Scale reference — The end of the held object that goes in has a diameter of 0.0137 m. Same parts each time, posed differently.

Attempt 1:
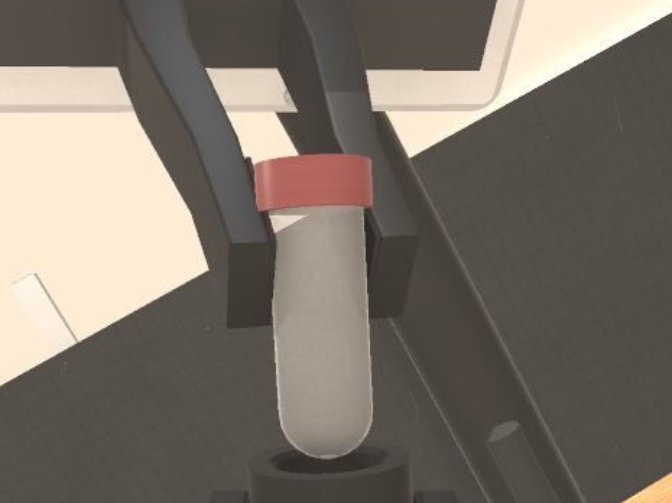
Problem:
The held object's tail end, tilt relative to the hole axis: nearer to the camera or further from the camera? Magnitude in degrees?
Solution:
0°
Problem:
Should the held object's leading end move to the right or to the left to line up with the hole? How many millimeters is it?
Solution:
right, 0.1 mm
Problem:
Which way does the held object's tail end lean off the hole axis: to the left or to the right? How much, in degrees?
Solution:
0°
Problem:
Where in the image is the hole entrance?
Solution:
(328, 458)

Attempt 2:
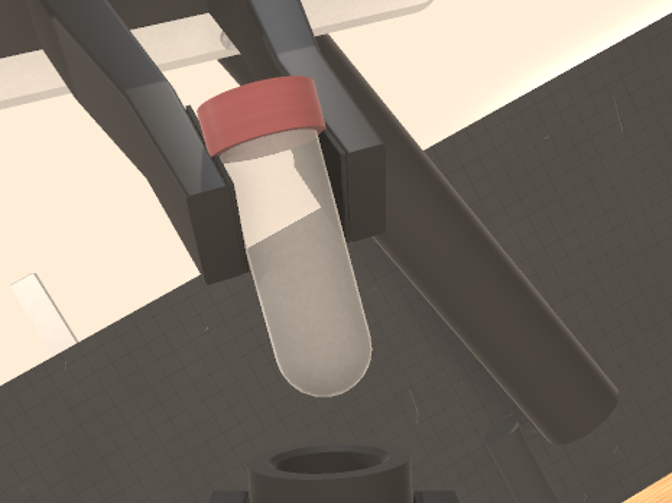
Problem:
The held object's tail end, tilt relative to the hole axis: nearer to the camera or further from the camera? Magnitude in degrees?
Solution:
0°
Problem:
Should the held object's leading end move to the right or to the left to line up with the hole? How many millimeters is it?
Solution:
left, 1.5 mm
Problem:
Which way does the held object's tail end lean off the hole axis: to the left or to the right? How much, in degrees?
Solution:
left, 12°
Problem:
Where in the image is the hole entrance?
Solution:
(328, 458)

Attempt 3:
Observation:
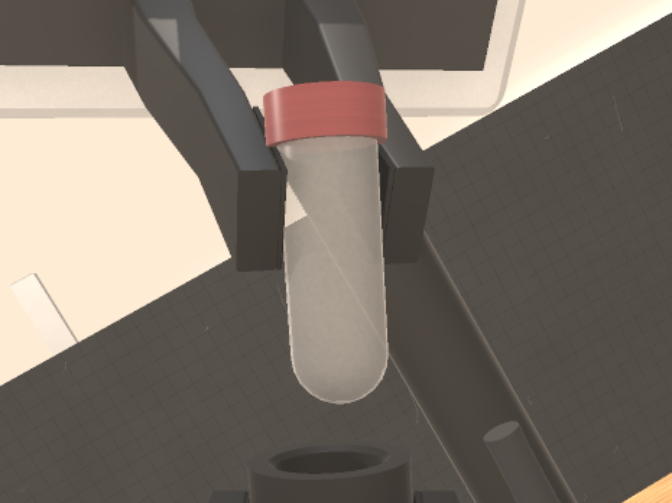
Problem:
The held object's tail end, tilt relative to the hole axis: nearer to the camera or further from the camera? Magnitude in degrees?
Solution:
nearer, 1°
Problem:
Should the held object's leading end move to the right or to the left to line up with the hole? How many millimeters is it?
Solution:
left, 2.4 mm
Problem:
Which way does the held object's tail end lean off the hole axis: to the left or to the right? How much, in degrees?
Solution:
0°
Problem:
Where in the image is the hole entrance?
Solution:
(328, 458)
